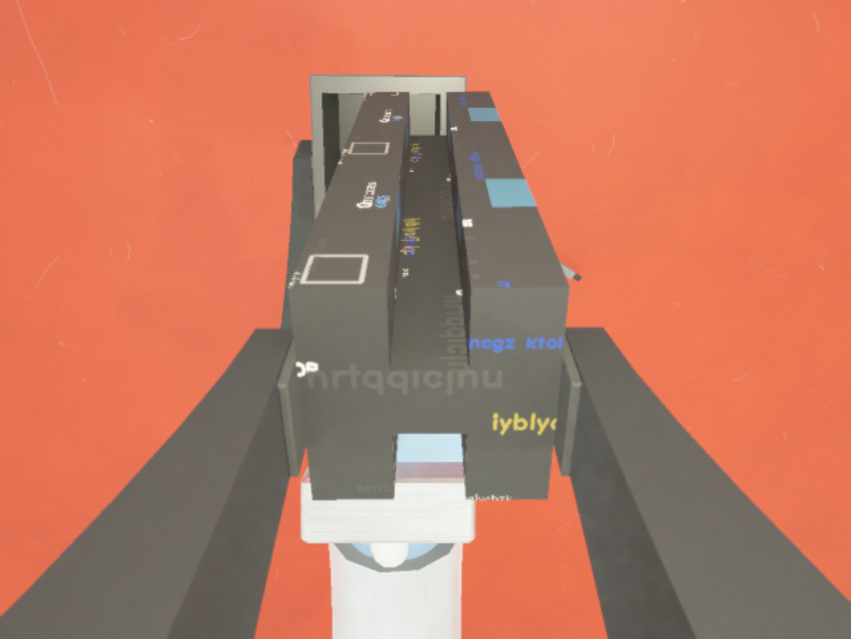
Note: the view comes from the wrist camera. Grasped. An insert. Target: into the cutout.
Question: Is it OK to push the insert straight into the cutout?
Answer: Not yet. Swing the insert's rear end 11 deg up in the image, pivoting on its tip. Shift the insert 1.5 cm left and 0.1 cm down in the image. Then guide it straight in.
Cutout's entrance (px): [381, 154]
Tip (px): [428, 152]
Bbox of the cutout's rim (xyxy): [322, 92, 440, 213]
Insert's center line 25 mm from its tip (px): [428, 176]
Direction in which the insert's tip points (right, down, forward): [0.00, -0.48, 0.88]
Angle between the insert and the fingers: 0 deg
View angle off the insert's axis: 15 deg
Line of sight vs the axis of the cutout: 5 deg
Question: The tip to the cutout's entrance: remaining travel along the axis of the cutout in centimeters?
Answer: Hard to tell from nearly end-on: probably 0 to 1.5 cm. A side view would help.
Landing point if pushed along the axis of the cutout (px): [427, 151]
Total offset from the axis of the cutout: 1.5 cm
